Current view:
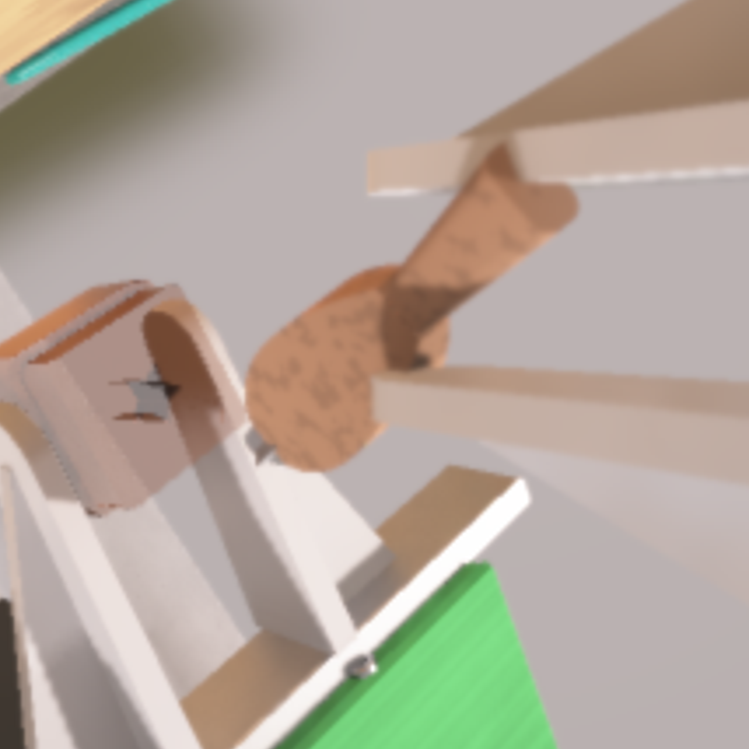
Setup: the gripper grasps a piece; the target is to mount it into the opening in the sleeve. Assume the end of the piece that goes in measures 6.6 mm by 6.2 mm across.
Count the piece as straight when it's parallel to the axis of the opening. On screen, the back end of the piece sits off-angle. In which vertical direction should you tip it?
Down
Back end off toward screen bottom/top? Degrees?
Toward screen top, 19°
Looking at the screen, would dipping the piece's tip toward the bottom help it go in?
No
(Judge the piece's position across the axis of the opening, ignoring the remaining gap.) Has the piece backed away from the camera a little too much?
Yes
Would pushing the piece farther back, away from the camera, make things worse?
Yes
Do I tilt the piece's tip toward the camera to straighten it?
Yes.
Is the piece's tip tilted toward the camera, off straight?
No.
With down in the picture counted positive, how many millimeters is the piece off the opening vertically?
7.1 mm
